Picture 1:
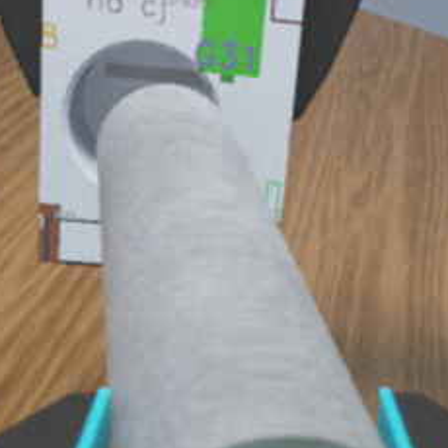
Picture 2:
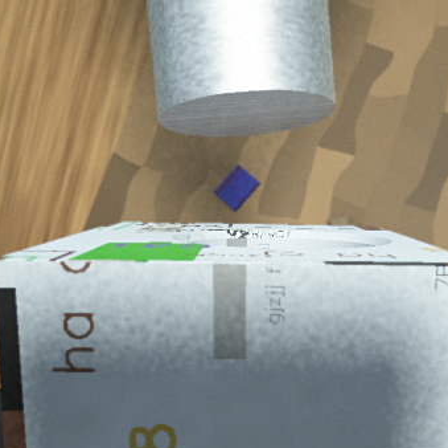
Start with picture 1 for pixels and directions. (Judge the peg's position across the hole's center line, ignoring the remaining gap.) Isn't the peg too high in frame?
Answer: No

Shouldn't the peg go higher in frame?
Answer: Yes

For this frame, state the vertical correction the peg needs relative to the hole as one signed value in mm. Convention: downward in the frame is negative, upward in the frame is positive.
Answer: +3.9 mm

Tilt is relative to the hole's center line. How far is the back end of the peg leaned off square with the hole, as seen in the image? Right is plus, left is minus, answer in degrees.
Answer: 5°

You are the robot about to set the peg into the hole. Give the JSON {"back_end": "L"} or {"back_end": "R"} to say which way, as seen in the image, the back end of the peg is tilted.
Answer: {"back_end": "R"}

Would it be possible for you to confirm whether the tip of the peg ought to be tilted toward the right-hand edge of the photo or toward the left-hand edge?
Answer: It ought to be tilted toward the right-hand edge.

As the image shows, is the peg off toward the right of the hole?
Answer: Yes

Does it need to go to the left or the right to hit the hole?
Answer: left

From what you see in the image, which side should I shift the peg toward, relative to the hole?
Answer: The left

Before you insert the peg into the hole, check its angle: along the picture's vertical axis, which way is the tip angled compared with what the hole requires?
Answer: Up
